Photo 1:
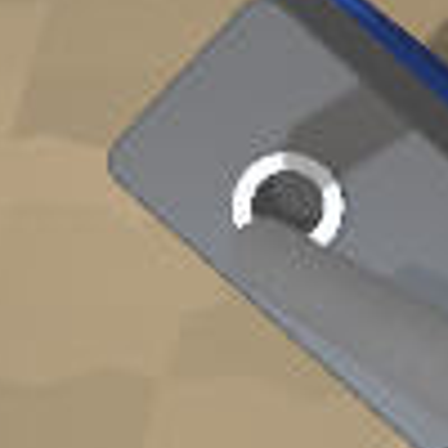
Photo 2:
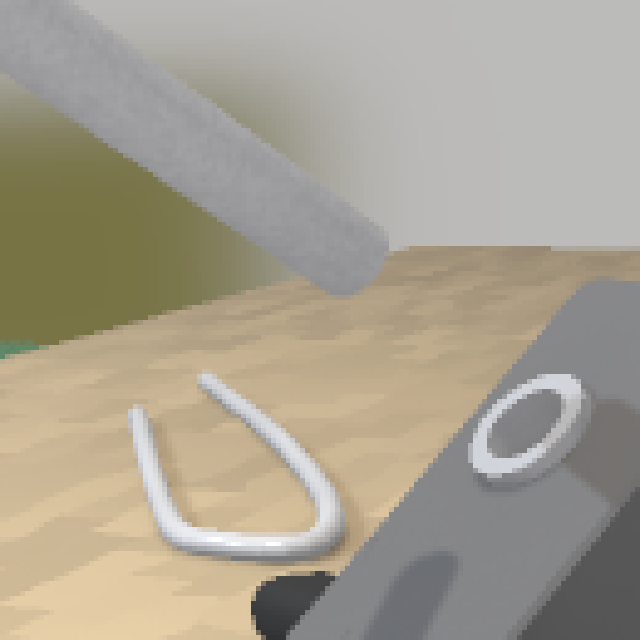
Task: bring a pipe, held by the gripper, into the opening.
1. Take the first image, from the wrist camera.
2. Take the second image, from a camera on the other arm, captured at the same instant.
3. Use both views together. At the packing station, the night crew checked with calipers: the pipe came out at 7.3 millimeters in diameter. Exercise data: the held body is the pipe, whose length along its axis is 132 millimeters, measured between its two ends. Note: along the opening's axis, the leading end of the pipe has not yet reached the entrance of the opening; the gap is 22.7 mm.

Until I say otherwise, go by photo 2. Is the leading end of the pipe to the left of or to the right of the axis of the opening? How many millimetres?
left, 1.7 mm
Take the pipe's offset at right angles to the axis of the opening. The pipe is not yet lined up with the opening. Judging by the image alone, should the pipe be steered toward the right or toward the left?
Toward the right
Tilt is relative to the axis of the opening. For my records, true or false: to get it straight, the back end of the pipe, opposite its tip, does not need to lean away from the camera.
False
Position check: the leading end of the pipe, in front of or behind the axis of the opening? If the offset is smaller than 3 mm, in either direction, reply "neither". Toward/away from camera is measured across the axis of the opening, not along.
neither
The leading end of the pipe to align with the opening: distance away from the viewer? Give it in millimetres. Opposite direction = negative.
-1.1
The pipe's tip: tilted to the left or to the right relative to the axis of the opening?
right
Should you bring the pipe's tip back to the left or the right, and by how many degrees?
The left, 10°
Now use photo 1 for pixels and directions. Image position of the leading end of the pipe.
(263, 252)
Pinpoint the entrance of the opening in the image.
(287, 206)
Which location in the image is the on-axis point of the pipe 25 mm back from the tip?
(326, 291)
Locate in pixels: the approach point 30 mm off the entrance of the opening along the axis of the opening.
(256, 242)
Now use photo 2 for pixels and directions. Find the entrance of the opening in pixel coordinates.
(525, 423)
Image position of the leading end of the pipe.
(354, 260)
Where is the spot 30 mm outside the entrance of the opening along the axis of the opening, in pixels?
(320, 191)
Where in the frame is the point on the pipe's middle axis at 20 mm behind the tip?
(198, 150)
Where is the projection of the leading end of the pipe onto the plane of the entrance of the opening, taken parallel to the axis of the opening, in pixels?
(506, 430)
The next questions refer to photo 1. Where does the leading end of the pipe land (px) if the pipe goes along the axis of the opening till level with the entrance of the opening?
(286, 224)
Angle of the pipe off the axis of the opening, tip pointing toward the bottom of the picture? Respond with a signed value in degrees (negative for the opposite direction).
-1
